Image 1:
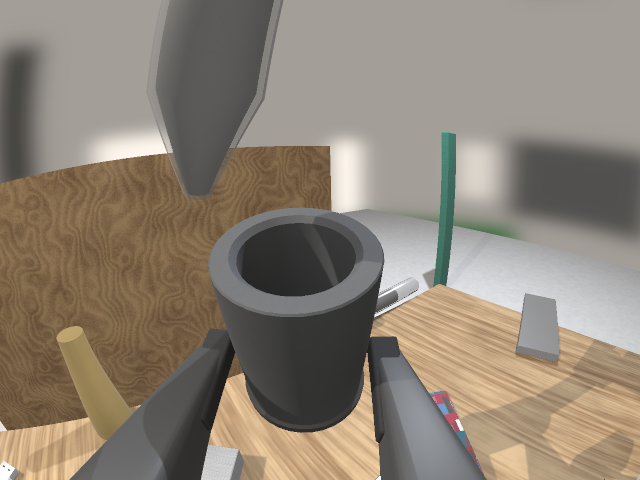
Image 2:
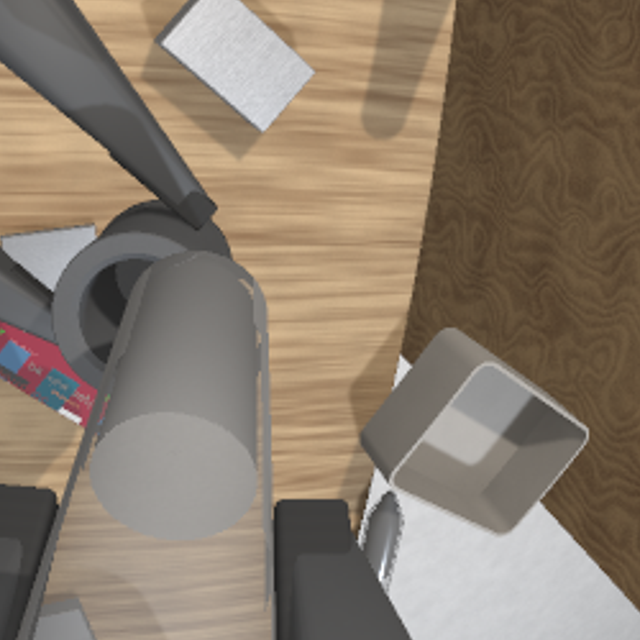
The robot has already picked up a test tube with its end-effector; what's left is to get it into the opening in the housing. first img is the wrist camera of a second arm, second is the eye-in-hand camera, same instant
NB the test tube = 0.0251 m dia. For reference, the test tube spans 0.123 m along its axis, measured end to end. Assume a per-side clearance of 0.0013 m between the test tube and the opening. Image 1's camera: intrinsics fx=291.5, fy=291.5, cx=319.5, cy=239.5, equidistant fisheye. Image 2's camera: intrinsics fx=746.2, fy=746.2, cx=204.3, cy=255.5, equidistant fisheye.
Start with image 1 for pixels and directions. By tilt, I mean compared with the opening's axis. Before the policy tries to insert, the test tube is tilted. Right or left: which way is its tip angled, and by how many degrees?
Left, 12 degrees
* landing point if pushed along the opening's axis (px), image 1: [208, 240]
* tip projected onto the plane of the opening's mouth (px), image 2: [207, 255]
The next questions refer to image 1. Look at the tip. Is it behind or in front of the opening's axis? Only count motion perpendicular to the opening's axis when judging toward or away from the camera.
behind
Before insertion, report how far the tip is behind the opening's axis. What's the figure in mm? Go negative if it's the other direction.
9.1
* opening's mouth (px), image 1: [295, 248]
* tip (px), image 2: [204, 265]
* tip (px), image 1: [197, 195]
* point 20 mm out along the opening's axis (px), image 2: [122, 344]
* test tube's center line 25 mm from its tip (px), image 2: [196, 321]
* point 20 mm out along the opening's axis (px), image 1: [291, 164]
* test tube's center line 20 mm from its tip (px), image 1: [204, 105]
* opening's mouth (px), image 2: [136, 319]
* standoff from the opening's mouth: 12.5 mm
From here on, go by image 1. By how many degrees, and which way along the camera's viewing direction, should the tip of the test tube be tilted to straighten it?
4° away from the camera
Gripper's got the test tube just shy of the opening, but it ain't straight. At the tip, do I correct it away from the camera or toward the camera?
Away
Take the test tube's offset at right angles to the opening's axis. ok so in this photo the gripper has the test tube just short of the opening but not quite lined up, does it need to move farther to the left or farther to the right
farther to the right
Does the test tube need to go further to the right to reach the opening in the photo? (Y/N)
Y
